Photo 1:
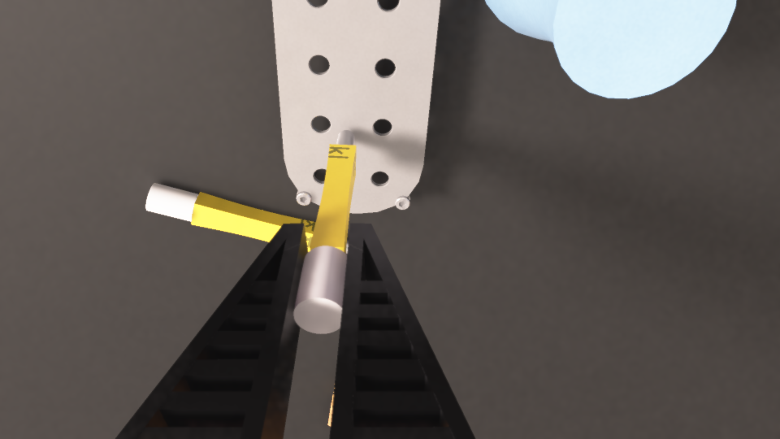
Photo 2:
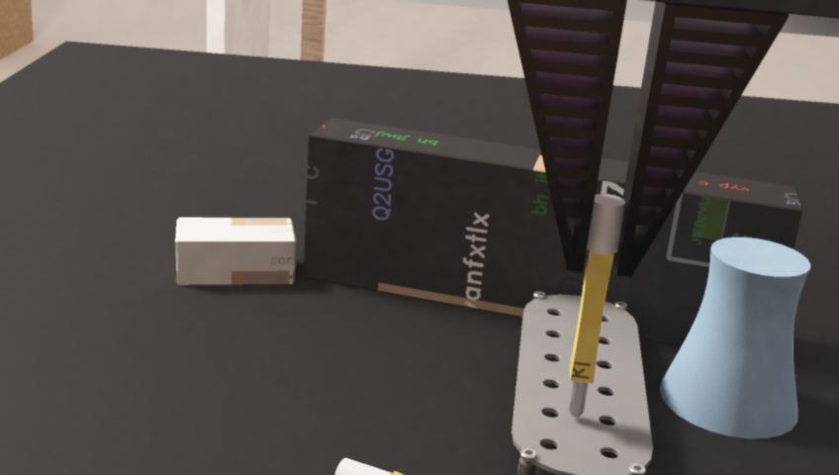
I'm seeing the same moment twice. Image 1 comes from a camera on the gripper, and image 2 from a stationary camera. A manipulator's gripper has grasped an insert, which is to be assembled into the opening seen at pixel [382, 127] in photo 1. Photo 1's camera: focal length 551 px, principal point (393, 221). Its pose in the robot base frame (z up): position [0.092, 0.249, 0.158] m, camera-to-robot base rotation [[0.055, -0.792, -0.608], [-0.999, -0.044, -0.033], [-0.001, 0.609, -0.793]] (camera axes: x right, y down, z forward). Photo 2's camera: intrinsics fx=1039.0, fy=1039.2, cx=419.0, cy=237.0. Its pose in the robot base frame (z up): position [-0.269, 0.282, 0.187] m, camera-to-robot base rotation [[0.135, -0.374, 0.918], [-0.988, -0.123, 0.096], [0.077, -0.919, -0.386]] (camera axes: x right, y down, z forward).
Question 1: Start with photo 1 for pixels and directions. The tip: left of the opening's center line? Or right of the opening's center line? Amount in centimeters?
left, 1.02 cm

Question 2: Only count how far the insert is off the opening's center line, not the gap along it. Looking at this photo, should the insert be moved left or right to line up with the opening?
It should be moved right.

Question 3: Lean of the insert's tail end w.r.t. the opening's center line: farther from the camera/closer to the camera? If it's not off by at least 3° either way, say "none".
none

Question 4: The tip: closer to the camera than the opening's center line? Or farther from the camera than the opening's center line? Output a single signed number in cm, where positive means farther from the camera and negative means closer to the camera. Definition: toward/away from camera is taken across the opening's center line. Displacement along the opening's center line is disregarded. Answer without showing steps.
0.25

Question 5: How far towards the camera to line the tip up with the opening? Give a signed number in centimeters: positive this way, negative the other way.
0.25

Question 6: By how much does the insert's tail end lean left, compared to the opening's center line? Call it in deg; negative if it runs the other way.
0
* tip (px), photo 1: (346, 134)
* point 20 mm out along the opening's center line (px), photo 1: (381, 163)
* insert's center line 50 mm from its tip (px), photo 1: (330, 244)
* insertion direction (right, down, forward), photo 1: [0.00, -0.61, 0.79]
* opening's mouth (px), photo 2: (608, 420)
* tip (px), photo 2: (575, 414)
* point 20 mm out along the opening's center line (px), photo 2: (617, 364)
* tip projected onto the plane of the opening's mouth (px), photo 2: (574, 418)
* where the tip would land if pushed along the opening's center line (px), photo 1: (347, 132)
